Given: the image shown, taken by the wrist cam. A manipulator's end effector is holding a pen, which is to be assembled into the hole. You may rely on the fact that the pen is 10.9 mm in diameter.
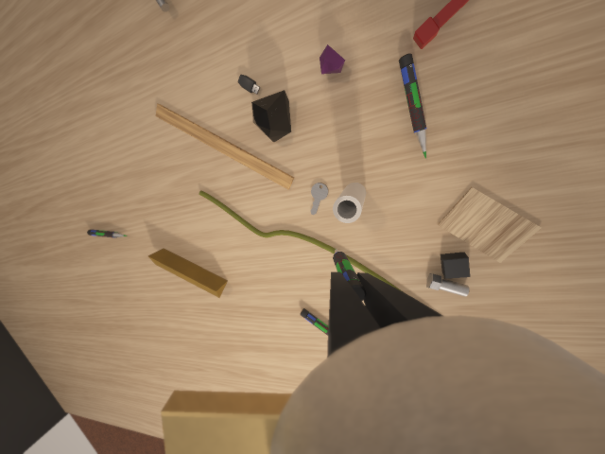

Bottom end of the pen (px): (335, 249)
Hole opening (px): (346, 209)
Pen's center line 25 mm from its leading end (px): (339, 257)
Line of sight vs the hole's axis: 17°
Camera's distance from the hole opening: 20.2 cm
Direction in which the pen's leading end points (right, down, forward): [0.01, -0.19, 0.98]
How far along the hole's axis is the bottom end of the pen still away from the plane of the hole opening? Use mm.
Can't tell exactly from this far: roughly 0 to 10 mm. A closer look would help.
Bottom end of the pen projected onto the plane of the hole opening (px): (335, 248)
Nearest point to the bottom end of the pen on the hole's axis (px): (346, 209)
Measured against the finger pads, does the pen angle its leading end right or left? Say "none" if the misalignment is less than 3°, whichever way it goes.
none
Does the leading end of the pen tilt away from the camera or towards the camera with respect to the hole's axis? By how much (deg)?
15° away
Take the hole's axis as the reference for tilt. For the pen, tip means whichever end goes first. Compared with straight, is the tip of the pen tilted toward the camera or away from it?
The tip is tilted 15° away from the camera.
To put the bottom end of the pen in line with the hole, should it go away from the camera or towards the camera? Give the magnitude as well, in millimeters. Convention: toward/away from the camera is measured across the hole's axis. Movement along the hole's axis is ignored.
38.3 mm towards
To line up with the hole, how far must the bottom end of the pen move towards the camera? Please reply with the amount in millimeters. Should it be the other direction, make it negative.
38.3
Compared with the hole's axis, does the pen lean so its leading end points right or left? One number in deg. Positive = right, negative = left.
-12
